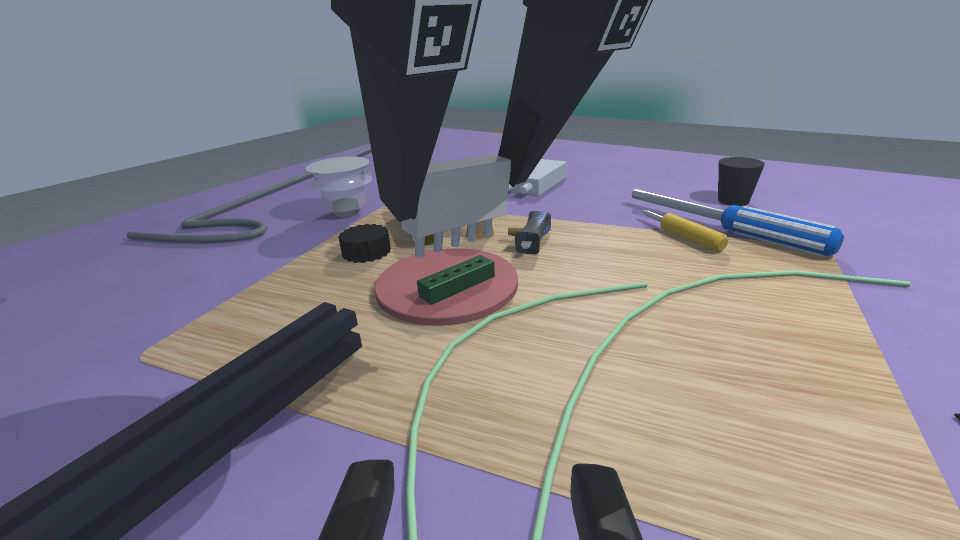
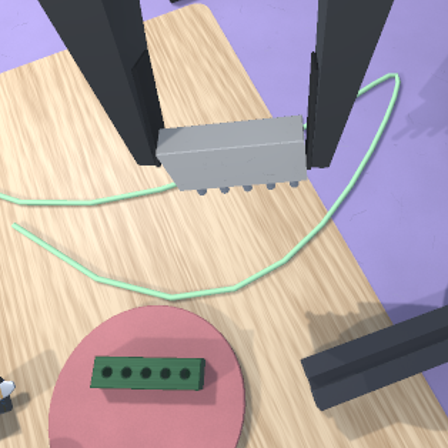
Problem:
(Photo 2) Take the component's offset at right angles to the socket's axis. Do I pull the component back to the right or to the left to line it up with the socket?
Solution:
left
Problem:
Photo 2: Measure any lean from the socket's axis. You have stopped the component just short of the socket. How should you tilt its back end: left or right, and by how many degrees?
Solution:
Right, 6°
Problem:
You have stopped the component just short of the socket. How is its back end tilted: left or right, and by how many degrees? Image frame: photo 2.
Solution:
Left, 6°
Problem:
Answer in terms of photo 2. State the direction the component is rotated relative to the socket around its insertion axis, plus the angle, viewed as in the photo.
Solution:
counterclockwise, 3°
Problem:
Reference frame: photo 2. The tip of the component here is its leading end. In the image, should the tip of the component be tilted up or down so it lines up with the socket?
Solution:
up
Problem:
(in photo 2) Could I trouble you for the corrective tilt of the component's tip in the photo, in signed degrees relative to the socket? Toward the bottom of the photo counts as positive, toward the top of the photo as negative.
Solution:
-4°
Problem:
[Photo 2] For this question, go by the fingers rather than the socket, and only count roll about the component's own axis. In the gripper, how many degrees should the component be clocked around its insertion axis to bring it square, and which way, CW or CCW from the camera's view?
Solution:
3° CW
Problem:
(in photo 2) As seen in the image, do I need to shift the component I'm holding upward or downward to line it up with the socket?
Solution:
downward
